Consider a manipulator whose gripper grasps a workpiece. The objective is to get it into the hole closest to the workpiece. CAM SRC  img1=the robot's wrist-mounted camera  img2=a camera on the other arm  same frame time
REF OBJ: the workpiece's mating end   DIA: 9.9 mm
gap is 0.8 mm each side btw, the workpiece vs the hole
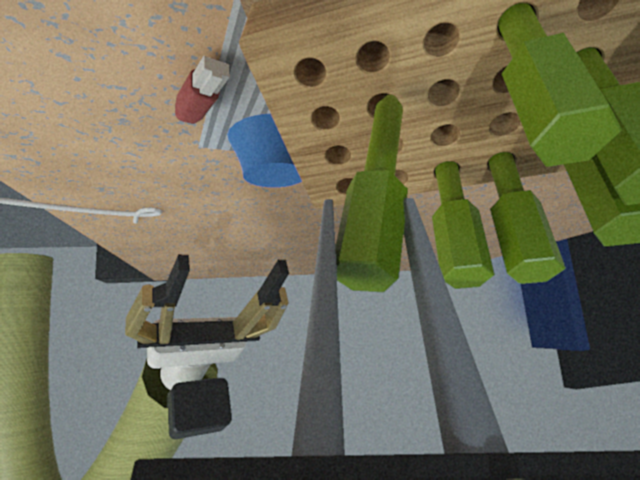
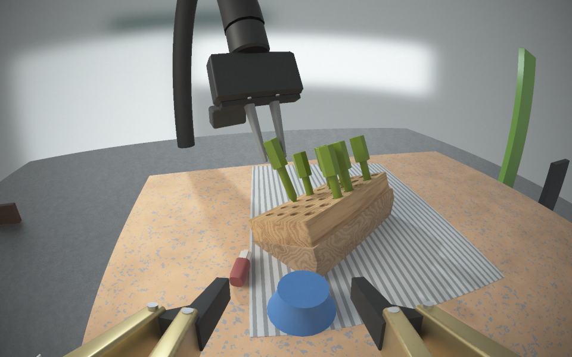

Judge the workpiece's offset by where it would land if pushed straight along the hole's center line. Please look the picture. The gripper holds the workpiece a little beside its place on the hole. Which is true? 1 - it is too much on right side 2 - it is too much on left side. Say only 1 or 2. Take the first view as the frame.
1
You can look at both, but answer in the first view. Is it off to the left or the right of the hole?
right
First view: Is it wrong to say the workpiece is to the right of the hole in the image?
No
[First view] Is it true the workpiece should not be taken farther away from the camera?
No
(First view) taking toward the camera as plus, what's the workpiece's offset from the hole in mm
+6 mm
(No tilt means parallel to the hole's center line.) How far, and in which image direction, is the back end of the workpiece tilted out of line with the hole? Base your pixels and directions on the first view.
9° to the left
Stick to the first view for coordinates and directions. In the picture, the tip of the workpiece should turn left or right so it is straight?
left
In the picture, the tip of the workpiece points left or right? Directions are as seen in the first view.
right
